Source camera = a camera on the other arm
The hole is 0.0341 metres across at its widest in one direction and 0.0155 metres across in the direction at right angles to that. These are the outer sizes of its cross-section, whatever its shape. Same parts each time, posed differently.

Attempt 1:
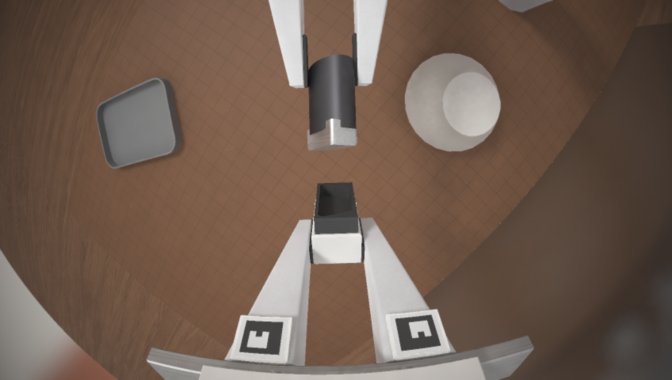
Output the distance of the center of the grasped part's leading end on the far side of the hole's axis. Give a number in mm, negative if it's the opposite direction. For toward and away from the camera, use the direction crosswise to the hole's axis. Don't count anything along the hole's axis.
-1
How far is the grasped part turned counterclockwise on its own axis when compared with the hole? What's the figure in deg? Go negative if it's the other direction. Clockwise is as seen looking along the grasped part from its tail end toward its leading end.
22

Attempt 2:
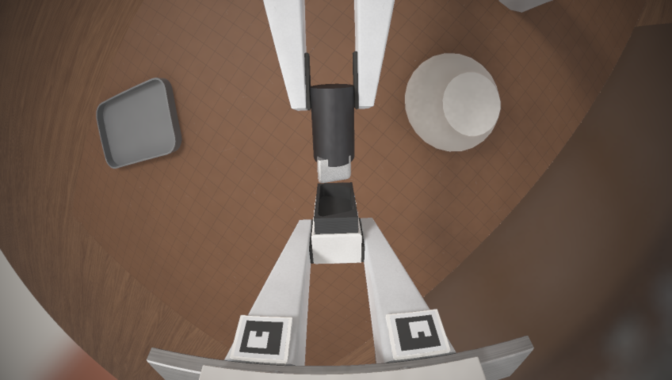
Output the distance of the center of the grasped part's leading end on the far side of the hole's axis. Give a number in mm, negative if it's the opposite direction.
0
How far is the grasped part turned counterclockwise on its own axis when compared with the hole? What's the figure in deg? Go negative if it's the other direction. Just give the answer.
0

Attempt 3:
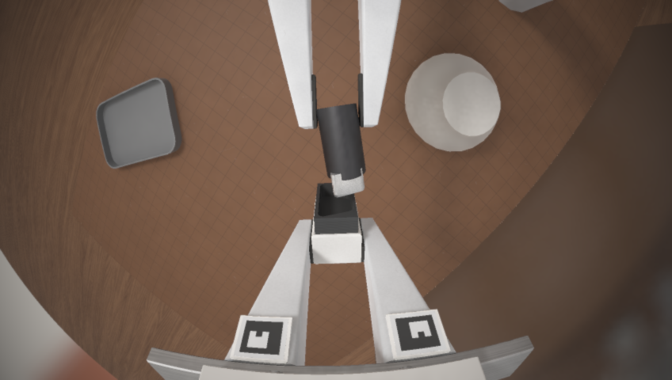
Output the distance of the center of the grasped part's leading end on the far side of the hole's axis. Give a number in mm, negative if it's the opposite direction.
2
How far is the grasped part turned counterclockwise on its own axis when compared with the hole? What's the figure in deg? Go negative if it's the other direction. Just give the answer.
0

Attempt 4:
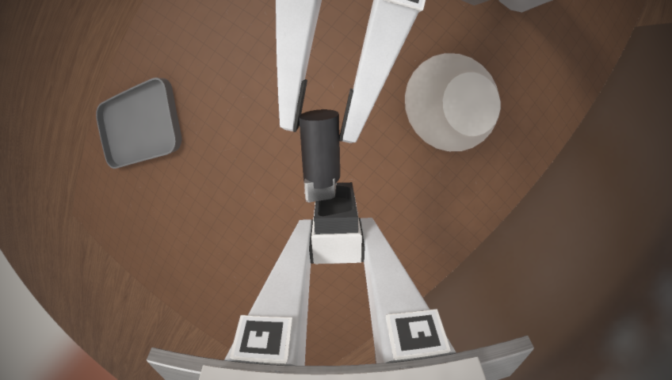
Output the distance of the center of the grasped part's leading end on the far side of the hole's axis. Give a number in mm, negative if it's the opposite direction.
10
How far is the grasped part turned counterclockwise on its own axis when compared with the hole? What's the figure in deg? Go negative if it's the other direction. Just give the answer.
-3

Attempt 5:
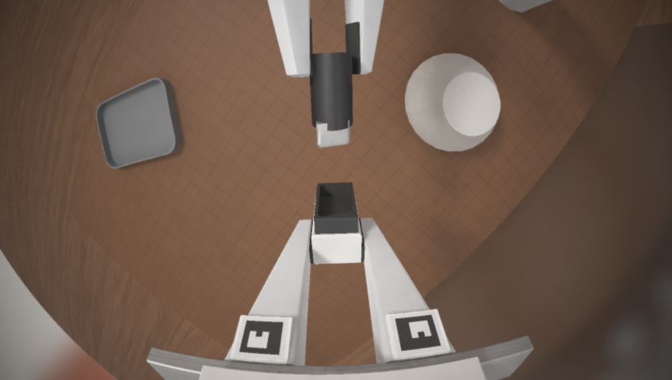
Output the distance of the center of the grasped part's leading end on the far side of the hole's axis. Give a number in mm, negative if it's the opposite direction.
5
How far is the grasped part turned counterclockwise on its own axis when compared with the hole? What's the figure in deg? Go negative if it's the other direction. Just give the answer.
2

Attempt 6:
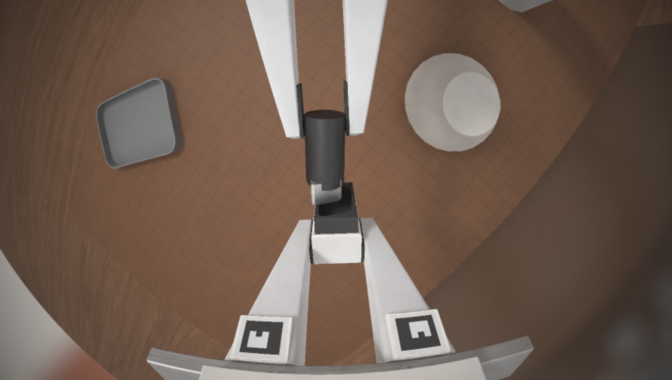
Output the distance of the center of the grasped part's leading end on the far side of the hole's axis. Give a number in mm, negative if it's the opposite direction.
5
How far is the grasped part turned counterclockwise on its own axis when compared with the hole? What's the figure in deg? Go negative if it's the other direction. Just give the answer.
4

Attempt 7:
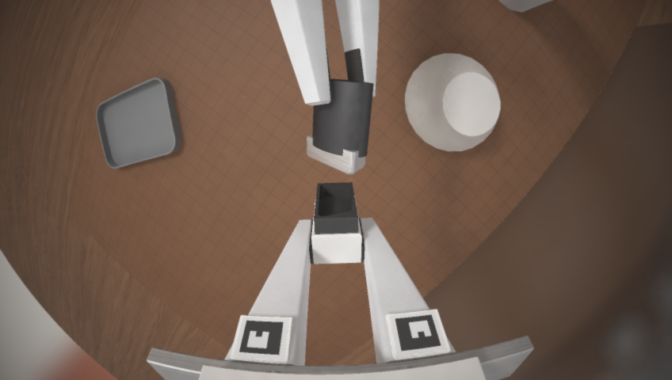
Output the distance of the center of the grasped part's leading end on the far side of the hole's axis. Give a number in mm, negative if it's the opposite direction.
4
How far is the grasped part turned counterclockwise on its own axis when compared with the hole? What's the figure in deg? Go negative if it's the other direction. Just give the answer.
40

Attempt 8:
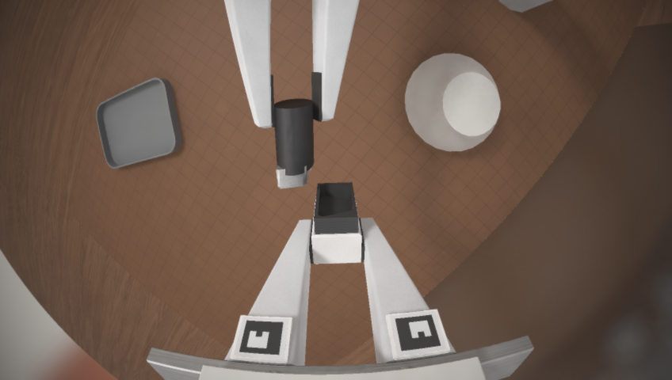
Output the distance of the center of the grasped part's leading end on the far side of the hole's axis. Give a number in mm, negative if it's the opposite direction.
15
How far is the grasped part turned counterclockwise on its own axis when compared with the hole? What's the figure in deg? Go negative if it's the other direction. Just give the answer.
-2
